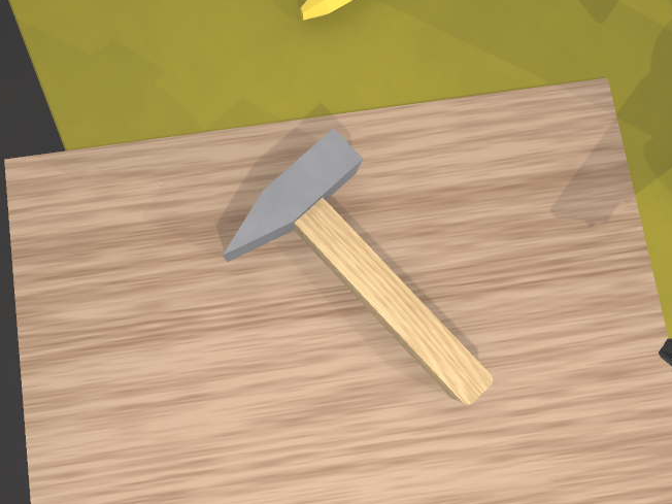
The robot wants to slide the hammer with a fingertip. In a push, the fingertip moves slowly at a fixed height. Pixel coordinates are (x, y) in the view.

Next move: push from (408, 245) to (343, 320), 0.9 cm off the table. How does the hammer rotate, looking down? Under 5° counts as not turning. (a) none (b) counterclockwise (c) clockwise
c
